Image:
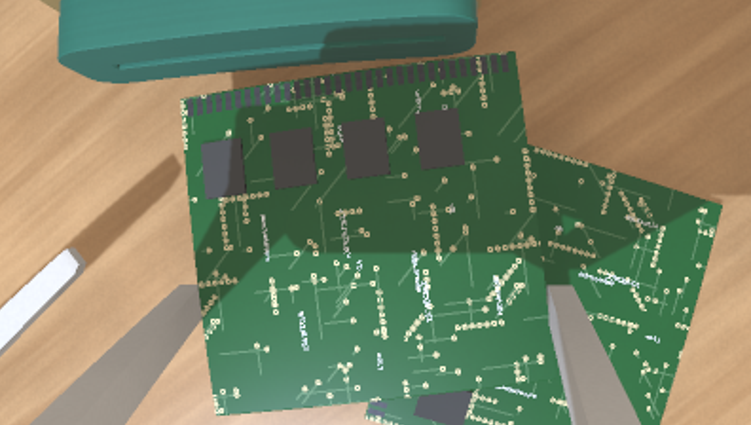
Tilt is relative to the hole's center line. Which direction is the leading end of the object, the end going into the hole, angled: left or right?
left
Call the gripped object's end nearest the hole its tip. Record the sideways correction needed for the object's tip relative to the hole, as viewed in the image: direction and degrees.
Right, 4°
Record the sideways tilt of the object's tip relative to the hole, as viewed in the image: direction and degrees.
Left, 4°
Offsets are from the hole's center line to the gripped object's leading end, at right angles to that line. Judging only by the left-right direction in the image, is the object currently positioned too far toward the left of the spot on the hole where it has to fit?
No
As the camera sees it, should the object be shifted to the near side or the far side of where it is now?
the far side
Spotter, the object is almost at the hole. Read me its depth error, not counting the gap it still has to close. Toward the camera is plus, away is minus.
+4.2 mm
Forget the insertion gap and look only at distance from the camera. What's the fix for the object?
Move it away from the camera.
